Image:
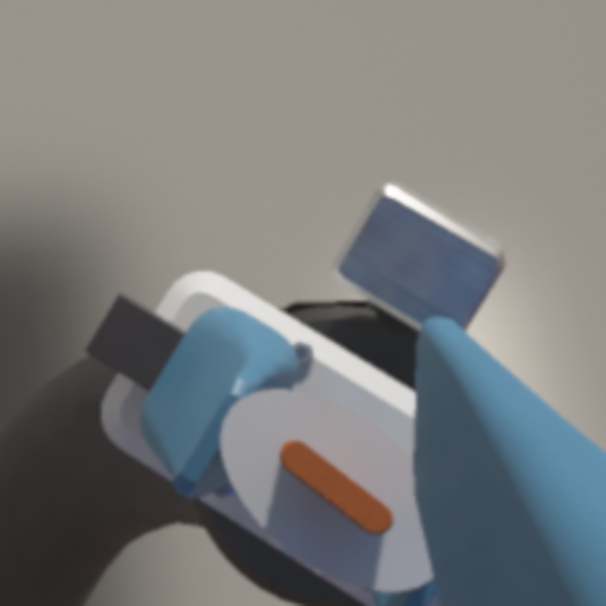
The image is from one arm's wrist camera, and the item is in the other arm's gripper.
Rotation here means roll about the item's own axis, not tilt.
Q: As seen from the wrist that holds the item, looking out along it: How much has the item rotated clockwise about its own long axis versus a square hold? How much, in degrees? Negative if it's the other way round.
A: -6

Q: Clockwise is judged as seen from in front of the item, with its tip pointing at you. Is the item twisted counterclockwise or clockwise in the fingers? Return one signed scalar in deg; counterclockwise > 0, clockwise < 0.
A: -6
